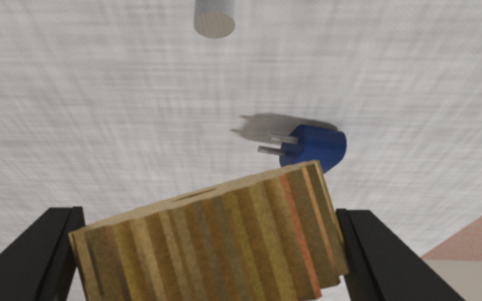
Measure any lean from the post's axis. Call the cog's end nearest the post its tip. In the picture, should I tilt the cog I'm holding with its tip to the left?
No
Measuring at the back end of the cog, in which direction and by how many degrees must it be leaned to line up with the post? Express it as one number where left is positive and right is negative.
+18.9°
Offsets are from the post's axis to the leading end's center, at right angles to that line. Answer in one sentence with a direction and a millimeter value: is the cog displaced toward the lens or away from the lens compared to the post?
It is displaced 13.7 mm away from the lens.
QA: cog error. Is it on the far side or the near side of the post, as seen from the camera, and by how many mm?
Far side, 13.7 mm
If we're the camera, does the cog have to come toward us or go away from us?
toward us
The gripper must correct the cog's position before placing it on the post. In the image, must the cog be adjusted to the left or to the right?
To the right
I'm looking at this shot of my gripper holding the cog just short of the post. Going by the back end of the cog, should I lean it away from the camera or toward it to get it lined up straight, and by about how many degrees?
Toward the camera, 22.3°
